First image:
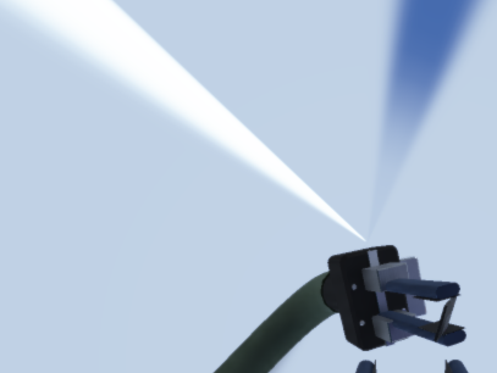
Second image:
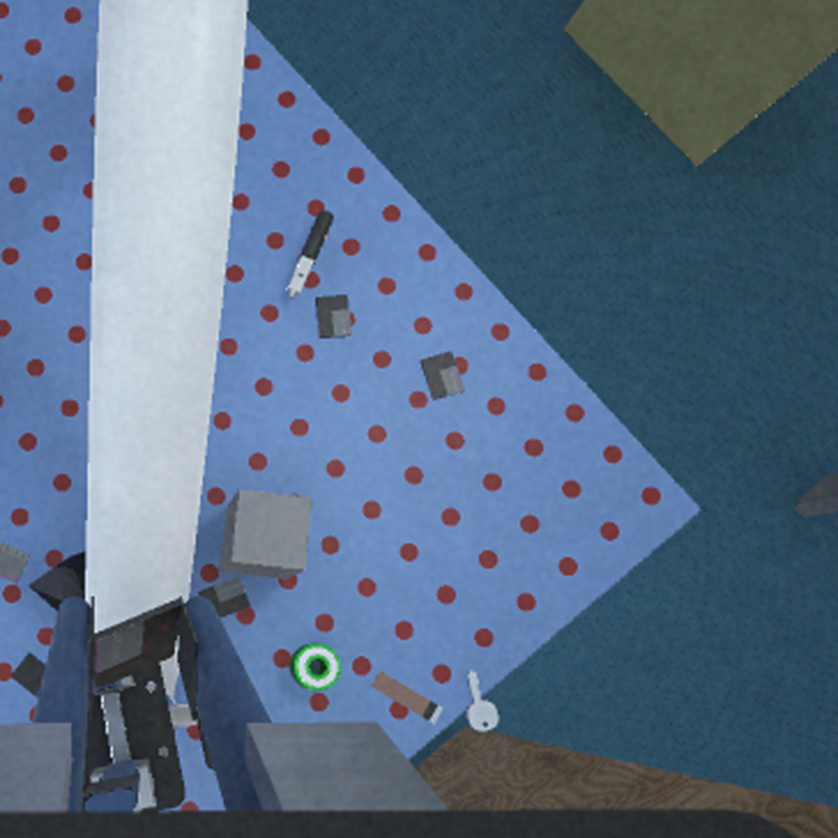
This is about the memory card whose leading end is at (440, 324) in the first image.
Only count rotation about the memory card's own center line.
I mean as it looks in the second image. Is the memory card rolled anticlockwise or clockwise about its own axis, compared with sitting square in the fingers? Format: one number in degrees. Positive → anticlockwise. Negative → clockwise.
25

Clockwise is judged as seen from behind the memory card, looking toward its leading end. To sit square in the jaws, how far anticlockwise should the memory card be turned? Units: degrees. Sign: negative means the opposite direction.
-25
